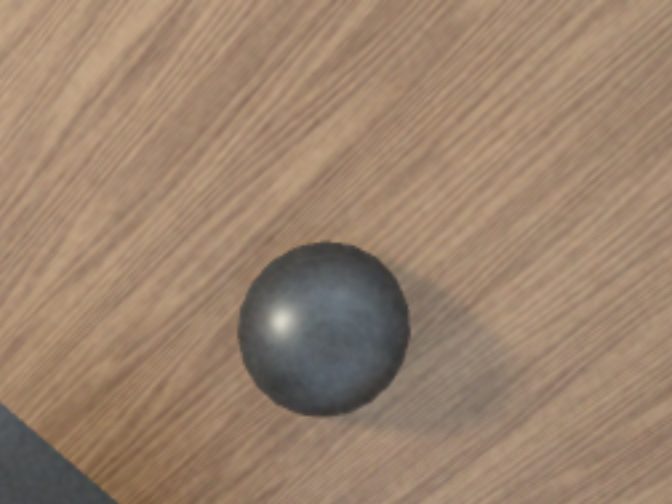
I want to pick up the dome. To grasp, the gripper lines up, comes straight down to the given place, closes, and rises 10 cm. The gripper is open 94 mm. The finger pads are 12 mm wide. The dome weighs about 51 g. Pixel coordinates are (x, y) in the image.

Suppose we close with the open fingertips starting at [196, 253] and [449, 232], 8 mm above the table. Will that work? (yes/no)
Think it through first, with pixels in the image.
Way in: clear.
The fingers overlap it by 10 mm from their tips.
They only catch its edge, so the first finger pushes it aside.
Answer: no
